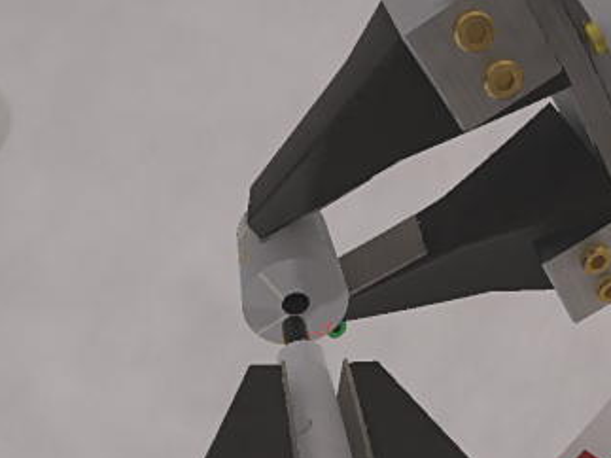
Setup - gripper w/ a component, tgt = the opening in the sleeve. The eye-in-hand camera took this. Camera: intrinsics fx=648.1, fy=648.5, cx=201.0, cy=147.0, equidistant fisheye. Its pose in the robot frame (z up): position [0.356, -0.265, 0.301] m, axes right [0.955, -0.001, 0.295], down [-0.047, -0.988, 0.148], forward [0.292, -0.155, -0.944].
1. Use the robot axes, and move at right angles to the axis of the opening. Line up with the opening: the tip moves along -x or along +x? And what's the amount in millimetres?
+x, 0.1 mm

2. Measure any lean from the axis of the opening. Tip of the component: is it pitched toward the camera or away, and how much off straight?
Toward, 2°

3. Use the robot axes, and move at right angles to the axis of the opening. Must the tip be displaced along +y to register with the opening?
Yes

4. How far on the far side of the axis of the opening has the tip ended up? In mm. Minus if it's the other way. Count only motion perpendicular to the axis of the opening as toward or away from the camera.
3.0

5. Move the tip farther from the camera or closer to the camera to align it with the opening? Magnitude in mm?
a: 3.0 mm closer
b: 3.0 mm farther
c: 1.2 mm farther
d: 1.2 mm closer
a

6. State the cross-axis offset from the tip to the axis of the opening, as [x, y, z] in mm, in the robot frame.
[0.1, 3.0, 0.8]

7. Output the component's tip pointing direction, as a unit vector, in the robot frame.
[0.27, 0.26, -0.93]

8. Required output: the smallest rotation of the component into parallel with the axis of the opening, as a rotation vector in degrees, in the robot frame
[-2, -1, -1]

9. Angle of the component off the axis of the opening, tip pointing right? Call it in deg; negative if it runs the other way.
-1

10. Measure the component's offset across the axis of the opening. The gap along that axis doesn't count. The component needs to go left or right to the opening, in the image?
Right

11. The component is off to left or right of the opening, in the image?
Left
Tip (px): [293, 324]
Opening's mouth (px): [295, 303]
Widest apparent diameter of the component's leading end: 25 px
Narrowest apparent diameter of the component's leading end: 19 px
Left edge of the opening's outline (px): [281, 306]
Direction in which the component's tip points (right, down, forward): [-0.02, -0.41, 0.91]
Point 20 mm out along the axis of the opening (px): [310, 382]
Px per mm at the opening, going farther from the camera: 4.6
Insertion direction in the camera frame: [0.01, -0.38, 0.93]
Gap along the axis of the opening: 1.8 mm
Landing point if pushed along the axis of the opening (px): [292, 318]
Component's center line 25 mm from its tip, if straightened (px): [312, 431]
